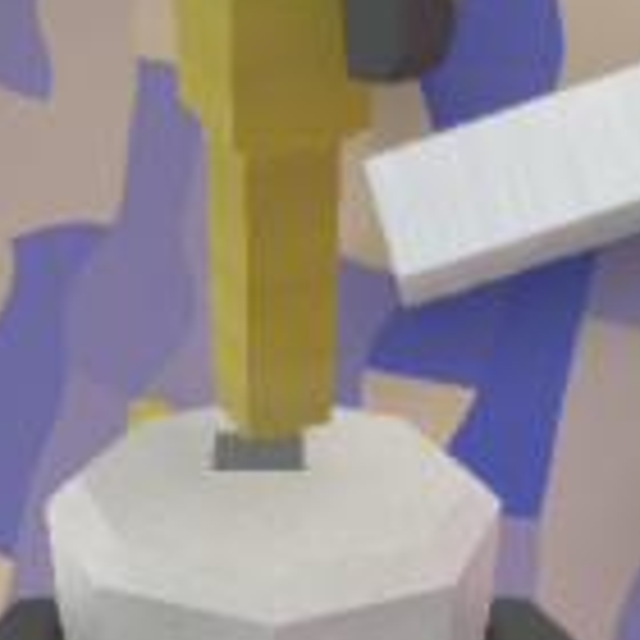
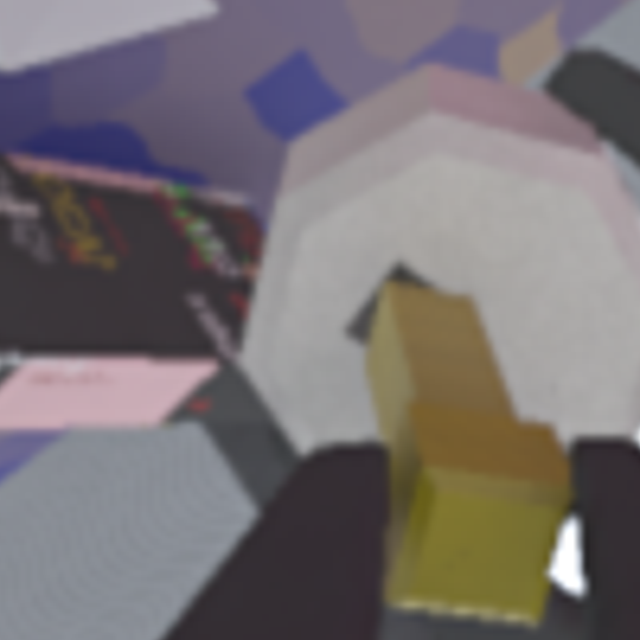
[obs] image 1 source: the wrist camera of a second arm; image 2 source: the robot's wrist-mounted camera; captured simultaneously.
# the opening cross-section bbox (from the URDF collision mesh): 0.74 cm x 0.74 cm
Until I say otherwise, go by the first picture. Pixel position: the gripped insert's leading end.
(271, 413)
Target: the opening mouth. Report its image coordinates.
(259, 450)
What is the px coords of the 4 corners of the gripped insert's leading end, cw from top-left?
(221, 403), (291, 387), (323, 425), (251, 442)
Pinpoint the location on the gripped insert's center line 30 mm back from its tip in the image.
(273, 8)
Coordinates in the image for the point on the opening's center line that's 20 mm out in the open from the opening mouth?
(257, 198)
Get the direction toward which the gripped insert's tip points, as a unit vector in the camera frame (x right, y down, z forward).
[0.00, 0.74, 0.67]
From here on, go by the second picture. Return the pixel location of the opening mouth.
(407, 322)
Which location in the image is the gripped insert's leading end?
(417, 328)
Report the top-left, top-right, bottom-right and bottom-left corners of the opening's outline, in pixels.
(398, 259), (473, 314), (417, 384), (341, 331)
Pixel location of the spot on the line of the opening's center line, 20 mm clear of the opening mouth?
(407, 421)
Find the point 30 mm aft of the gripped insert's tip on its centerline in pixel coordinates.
(477, 528)
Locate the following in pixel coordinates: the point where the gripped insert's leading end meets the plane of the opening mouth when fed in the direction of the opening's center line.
(417, 314)
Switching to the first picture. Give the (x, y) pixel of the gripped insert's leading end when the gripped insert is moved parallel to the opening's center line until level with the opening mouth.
(271, 451)
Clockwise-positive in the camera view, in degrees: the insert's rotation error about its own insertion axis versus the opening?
-24°
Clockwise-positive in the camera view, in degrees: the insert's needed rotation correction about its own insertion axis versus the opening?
24°
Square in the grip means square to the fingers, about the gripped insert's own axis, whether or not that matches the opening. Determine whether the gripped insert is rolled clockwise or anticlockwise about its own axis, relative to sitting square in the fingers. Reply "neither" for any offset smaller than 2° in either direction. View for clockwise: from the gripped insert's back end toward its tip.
Clockwise
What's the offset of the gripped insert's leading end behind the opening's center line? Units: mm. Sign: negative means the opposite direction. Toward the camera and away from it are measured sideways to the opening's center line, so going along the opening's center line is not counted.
-0.2
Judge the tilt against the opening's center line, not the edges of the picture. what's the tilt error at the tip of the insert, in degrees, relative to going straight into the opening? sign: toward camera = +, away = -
-8°
